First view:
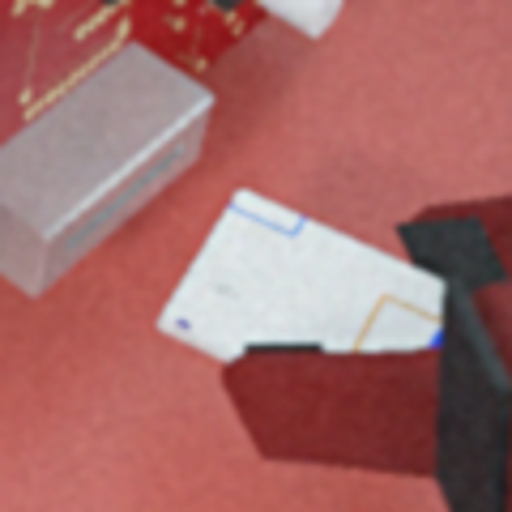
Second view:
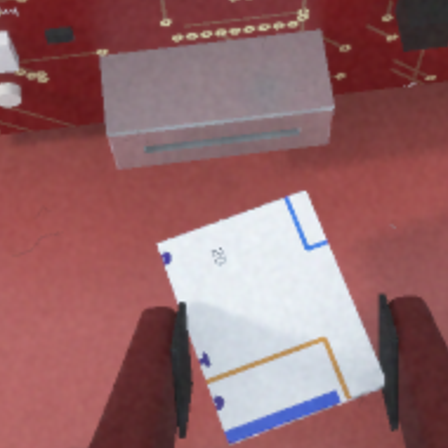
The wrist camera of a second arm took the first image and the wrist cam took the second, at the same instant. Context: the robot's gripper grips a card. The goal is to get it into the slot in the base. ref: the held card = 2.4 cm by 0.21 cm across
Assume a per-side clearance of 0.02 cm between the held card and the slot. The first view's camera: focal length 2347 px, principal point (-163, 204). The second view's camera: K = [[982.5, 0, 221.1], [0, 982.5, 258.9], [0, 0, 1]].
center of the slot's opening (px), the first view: (126, 196)
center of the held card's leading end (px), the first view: (200, 257)
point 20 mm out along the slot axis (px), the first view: (249, 283)
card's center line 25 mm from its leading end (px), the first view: (381, 342)
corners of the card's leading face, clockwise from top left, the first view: (240, 190), (237, 200), (158, 327), (161, 318)
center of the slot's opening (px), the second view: (222, 140)
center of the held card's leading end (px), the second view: (231, 218)
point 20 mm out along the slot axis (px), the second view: (238, 261)
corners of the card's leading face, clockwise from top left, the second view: (156, 243), (305, 189), (305, 194), (158, 247)
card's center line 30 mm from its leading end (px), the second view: (303, 402)
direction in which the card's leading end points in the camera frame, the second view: [-0.34, -0.89, 0.32]
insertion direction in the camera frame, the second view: [-0.12, -0.94, 0.33]
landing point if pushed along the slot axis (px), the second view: (222, 145)
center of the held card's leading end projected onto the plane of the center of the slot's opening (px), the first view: (124, 203)
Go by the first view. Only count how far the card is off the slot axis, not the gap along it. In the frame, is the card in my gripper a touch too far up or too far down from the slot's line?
down
